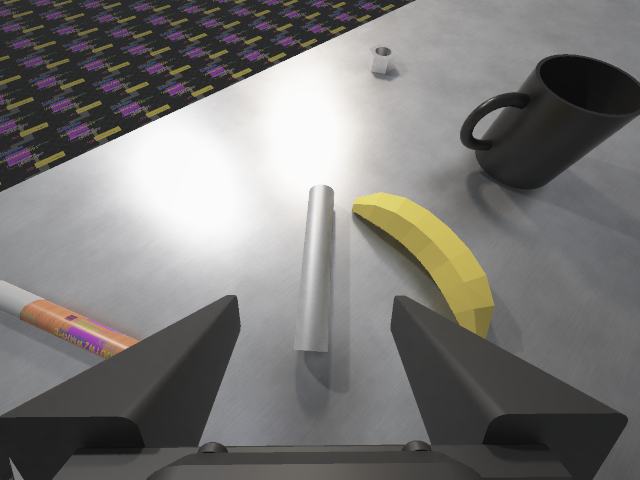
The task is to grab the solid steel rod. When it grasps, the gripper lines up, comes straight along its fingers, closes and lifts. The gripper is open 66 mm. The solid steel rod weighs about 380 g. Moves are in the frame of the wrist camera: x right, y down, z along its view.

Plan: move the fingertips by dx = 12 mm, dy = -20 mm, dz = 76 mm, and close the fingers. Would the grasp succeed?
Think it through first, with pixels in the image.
Open fingertips: (290, 254) and (377, 254)
Their height above the table: 16 mm
Way in: clear.
The fingers overlap it by 18 mm from their tips.
Width at the pads: 21 mm
Once gripped, the pads press on it head-on.
Weight: about 380 g
Center of mass: (317, 259)
The pads can hold that.
Answer: Yes

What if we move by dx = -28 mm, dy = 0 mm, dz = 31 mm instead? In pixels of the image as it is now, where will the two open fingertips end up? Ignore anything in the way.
(208, 295) and (326, 295)

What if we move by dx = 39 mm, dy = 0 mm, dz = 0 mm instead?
(329, 312) and (481, 312)
